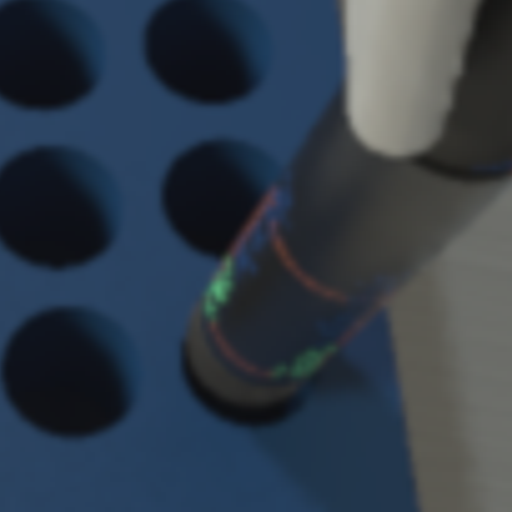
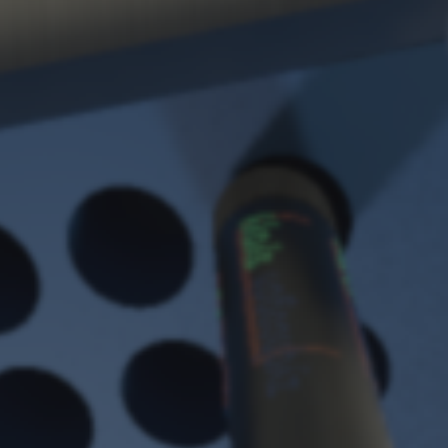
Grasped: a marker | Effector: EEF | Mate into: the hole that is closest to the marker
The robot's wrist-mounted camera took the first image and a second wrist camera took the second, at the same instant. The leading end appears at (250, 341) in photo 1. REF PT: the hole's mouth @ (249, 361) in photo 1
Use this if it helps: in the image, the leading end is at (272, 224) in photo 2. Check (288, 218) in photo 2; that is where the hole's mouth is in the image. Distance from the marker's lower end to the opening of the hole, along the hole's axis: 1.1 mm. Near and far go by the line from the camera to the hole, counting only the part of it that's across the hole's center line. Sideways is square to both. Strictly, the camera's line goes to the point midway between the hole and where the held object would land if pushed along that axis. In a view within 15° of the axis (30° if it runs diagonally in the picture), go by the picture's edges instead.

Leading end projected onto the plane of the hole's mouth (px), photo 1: (248, 346)
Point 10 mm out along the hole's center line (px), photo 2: (277, 252)
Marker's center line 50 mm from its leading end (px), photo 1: (359, 210)
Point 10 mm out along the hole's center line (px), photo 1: (267, 323)
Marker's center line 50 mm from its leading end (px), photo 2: (307, 428)
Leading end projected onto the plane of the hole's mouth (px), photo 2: (273, 220)
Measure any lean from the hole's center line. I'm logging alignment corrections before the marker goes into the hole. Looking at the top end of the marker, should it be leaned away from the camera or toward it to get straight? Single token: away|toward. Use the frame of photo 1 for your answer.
away
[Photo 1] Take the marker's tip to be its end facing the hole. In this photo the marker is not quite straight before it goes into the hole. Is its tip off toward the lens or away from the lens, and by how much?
Away from the lens, 10°
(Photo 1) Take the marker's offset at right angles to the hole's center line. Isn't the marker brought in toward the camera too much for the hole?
No
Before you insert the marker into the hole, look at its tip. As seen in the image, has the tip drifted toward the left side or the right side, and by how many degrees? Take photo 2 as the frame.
The left side, 9 degrees
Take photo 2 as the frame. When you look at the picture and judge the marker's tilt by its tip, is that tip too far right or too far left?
The tip is too far left.
